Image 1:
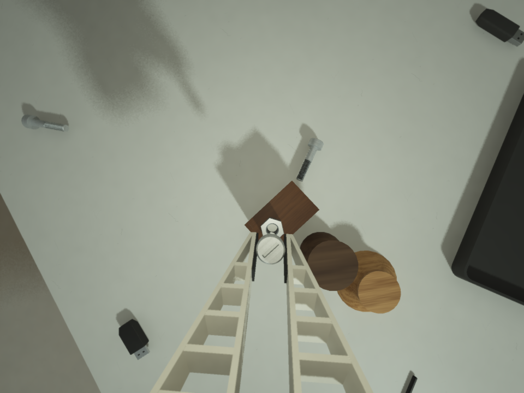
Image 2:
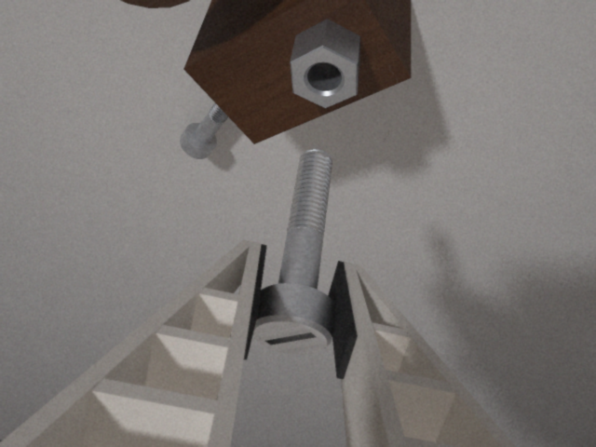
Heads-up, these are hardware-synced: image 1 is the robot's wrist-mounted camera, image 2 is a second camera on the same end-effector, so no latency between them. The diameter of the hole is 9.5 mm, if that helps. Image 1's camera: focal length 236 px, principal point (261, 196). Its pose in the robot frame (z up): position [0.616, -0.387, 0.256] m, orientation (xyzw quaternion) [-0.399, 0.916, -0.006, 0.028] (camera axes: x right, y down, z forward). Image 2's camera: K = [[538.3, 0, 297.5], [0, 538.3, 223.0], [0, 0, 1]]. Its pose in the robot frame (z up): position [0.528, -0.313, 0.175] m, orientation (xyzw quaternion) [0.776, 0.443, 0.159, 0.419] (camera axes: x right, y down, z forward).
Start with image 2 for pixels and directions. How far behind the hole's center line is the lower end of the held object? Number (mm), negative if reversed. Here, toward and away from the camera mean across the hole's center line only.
-2.1

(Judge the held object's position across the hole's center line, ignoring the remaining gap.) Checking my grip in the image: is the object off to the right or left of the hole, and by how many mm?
Right, 1.0 mm

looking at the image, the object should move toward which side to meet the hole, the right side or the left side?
the left side

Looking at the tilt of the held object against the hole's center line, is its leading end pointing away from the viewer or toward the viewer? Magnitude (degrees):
0.0°
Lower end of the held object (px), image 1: (271, 237)
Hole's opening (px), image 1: (272, 229)
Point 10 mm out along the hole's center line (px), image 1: (272, 231)
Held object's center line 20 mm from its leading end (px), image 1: (270, 242)
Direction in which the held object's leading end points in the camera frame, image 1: [0.05, 0.03, 1.00]
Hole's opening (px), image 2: (324, 79)
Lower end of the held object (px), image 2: (316, 160)
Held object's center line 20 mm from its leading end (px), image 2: (306, 228)
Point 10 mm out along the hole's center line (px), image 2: (320, 103)
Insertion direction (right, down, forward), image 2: [0.13, -0.79, 0.60]
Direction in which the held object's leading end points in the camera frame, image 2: [0.13, -0.79, 0.60]
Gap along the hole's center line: 32.3 mm
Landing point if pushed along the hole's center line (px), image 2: (328, 73)
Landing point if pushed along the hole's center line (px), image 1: (271, 232)
